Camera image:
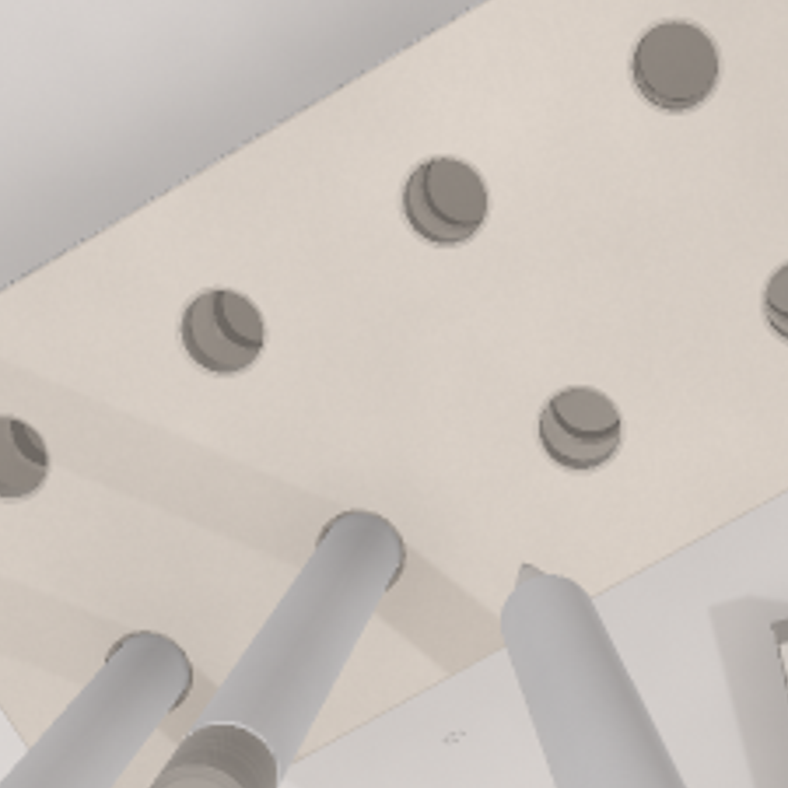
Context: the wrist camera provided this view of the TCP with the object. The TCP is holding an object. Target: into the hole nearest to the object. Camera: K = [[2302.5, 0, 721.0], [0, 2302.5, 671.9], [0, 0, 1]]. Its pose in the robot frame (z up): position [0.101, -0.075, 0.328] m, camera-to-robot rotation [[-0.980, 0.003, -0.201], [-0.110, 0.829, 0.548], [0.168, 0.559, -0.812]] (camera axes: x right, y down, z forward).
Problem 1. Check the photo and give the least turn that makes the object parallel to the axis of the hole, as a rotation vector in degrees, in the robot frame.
[0, 11, 3]
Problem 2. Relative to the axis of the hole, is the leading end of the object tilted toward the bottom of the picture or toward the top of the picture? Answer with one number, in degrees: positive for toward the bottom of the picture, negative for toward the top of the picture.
-1
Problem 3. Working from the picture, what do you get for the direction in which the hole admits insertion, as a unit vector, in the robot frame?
[-0.19, 0.28, -0.94]
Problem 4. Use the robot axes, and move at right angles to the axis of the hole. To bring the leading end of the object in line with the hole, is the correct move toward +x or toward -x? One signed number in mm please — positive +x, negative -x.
-3.6
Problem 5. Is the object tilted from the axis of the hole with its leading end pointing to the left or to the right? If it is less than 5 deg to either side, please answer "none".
left
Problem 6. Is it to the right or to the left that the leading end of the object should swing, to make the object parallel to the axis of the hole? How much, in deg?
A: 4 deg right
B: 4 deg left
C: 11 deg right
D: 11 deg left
C
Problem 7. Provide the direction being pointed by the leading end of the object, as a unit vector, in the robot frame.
[0.00, 0.28, -0.96]
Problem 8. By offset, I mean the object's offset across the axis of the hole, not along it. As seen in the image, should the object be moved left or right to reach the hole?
Right
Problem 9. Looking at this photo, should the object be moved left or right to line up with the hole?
It should be moved right.
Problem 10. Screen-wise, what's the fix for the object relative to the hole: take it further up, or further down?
Take it further up on the screen.
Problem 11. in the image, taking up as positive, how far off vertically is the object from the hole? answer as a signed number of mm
-8.3 mm
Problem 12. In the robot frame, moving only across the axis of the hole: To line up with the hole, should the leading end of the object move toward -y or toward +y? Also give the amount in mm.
-y, 8.3 mm
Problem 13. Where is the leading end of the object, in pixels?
[524, 567]
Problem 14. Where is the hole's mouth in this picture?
[579, 430]
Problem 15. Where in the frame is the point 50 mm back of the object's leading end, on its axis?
[582, 700]
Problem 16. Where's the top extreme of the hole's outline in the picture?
[578, 389]
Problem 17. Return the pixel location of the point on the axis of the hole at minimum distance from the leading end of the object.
[558, 497]
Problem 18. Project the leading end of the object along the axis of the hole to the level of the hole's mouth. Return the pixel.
[549, 491]
